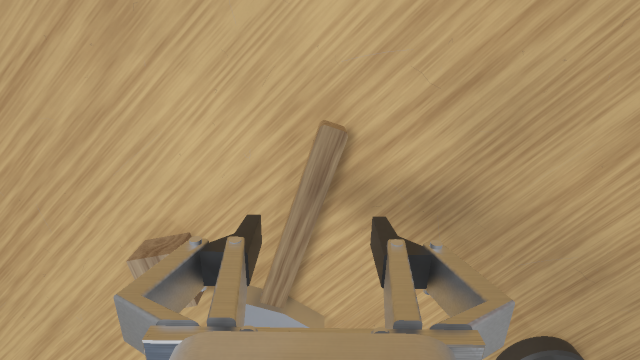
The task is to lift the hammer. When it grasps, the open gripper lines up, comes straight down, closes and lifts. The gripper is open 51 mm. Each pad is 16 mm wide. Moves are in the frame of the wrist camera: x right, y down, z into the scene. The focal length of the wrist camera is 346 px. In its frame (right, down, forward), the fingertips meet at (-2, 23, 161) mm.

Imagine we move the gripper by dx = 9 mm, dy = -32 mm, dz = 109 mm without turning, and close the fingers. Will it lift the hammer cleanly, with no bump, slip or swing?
No.

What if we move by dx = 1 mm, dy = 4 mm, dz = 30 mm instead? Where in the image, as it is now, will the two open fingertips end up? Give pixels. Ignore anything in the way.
(272, 228) and (365, 229)

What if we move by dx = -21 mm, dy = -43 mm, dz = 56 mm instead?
(242, 147) and (324, 148)

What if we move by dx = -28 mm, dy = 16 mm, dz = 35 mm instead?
(221, 249) and (312, 250)

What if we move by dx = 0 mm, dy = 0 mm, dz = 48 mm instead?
(275, 218) and (359, 219)

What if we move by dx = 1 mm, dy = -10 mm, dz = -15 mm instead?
(257, 211) and (378, 213)

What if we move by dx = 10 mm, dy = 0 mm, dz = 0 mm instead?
(283, 229) and (393, 231)

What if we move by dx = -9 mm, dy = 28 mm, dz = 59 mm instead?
(263, 260) and (344, 262)

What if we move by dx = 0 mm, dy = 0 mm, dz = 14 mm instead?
(266, 225) and (367, 227)
